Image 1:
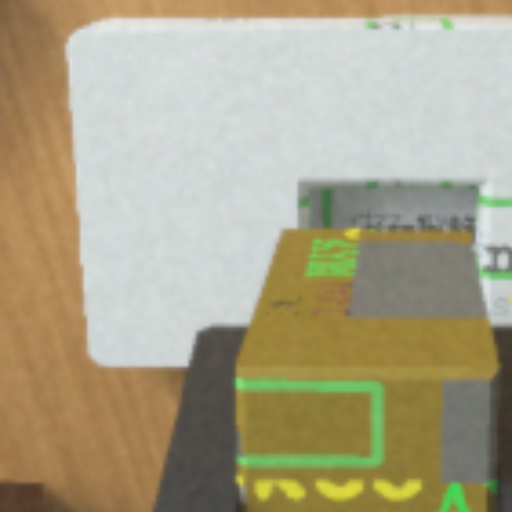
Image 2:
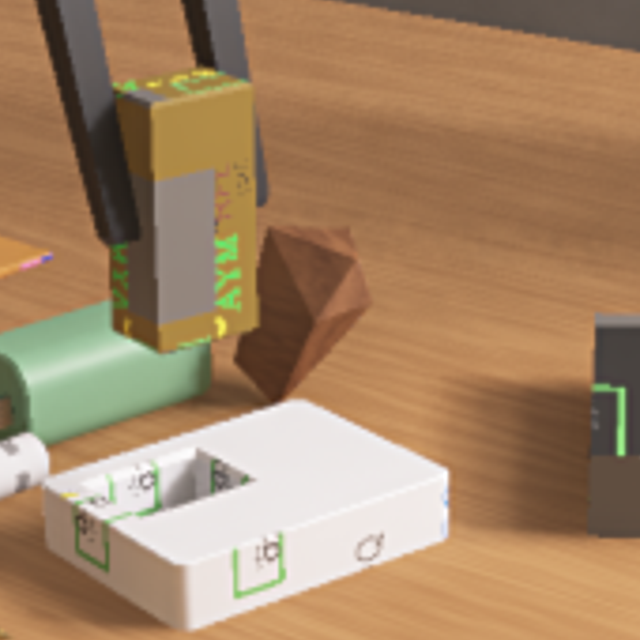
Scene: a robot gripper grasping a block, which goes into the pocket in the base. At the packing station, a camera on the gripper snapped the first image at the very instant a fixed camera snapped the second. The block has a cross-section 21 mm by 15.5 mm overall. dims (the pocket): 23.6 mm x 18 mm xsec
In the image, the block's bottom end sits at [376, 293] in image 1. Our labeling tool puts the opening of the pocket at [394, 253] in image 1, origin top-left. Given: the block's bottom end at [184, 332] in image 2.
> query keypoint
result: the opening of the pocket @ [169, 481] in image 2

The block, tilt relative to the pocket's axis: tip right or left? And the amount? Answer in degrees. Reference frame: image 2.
left, 1°

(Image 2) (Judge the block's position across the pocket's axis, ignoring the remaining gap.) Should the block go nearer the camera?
No

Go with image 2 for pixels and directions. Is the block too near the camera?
Yes

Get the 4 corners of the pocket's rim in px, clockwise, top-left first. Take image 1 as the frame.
[306, 189], [482, 188], [480, 315], [309, 316]

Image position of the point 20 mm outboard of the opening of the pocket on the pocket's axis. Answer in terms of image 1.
[396, 297]

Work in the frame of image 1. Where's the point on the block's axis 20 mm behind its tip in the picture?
[372, 354]

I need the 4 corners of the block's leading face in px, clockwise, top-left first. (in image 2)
[117, 333], [207, 309], [251, 330], [161, 355]

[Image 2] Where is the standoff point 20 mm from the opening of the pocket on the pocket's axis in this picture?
[164, 381]

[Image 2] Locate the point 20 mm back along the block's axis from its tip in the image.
[181, 224]

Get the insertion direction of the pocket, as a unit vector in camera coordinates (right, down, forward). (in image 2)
[0.05, 0.87, 0.49]

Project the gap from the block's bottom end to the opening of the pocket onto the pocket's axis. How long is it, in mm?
29.8 mm

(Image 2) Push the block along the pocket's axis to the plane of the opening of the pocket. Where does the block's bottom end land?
[191, 484]

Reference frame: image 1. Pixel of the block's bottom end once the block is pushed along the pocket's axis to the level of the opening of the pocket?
[376, 228]
